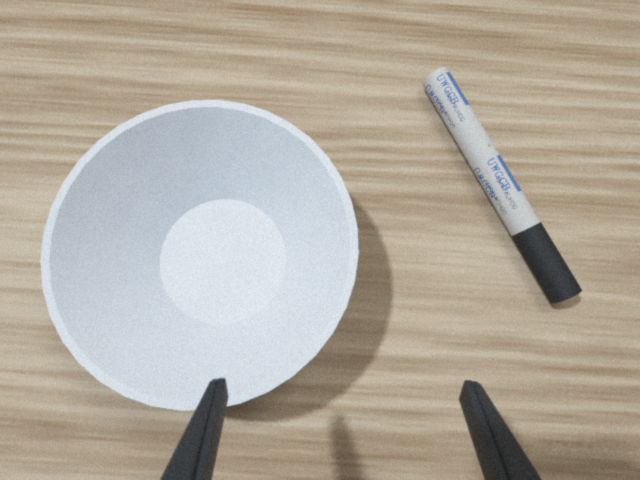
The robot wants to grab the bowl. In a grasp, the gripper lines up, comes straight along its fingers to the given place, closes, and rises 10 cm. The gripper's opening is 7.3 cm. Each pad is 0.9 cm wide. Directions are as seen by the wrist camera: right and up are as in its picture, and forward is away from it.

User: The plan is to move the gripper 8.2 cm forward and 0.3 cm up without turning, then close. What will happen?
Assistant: A finger hits the bowl on the way in.
